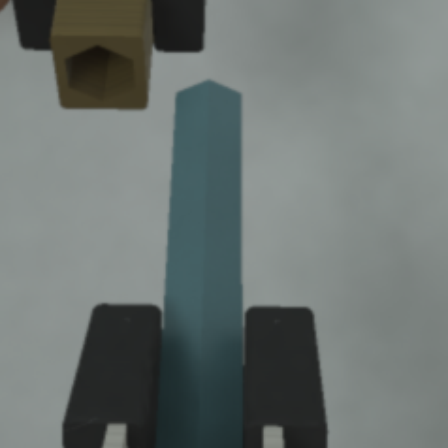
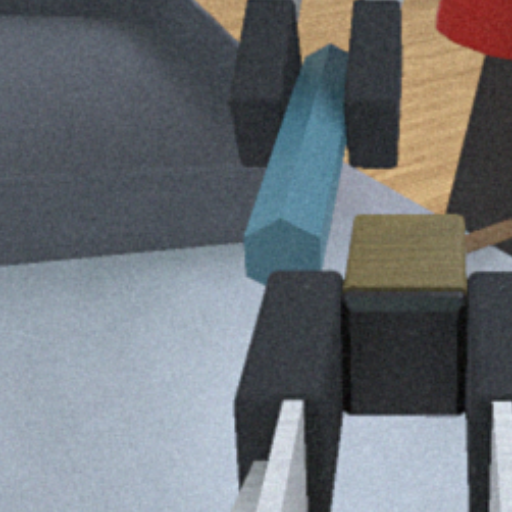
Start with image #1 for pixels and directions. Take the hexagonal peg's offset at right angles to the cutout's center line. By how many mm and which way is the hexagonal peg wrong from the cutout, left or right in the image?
21 mm right
